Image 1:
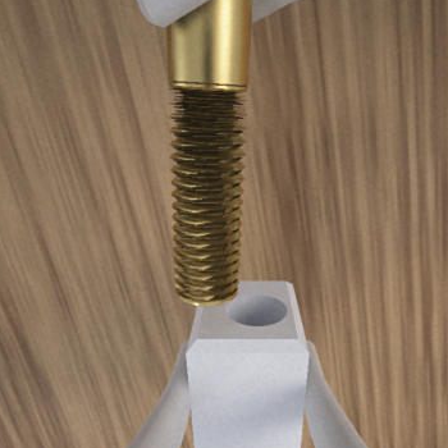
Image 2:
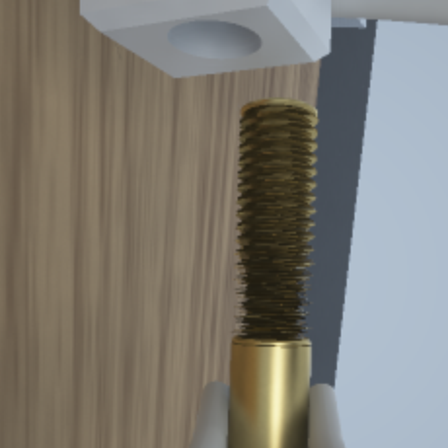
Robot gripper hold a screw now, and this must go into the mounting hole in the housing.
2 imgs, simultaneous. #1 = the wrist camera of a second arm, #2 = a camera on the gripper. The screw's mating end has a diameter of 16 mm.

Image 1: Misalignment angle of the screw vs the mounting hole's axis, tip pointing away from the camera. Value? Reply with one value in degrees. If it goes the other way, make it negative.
+1

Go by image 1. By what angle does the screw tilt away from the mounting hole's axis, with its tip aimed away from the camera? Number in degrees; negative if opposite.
+1
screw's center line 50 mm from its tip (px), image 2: [270, 364]
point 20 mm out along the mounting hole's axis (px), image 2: [212, 150]
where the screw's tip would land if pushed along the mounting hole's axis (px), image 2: [280, 61]
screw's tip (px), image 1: [207, 291]

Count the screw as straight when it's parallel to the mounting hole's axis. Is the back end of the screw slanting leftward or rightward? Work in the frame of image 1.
It slants rightward.

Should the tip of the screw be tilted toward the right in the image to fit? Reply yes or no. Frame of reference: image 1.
yes
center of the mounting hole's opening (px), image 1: [256, 309]
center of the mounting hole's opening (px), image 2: [215, 41]

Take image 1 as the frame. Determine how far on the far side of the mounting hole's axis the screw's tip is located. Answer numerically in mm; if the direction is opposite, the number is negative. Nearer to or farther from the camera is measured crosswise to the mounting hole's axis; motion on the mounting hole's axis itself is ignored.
-7.4

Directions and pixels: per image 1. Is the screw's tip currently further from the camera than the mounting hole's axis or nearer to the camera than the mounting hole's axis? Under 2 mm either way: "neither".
nearer
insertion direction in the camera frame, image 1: [0.00, 0.89, 0.45]

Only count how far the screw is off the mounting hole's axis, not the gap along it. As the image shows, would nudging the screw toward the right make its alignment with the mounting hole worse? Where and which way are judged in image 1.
No

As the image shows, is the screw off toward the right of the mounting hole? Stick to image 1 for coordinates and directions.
No
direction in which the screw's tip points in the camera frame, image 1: [-0.06, 0.89, 0.46]
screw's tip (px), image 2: [279, 110]
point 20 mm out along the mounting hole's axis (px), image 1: [257, 242]
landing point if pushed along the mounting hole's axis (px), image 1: [208, 325]

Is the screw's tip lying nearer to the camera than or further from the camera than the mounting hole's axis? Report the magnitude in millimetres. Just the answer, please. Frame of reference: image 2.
further, 8.2 mm

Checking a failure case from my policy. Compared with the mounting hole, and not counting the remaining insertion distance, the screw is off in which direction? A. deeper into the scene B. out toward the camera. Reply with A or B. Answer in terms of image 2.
A

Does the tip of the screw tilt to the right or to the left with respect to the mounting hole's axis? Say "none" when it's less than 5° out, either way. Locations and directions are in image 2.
none
